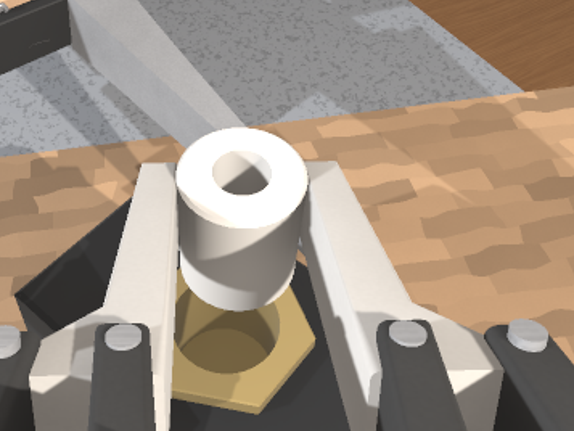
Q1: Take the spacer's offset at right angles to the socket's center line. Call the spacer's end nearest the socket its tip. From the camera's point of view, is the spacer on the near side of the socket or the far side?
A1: The far side.
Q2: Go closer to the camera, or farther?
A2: Closer.
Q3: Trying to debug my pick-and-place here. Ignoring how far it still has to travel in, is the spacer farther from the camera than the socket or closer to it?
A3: Farther
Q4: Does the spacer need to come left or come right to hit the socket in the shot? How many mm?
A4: Left, 2 mm
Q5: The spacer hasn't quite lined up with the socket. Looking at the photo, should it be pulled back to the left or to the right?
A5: It should be pulled back to the left.
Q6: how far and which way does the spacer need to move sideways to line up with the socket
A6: 2 mm left
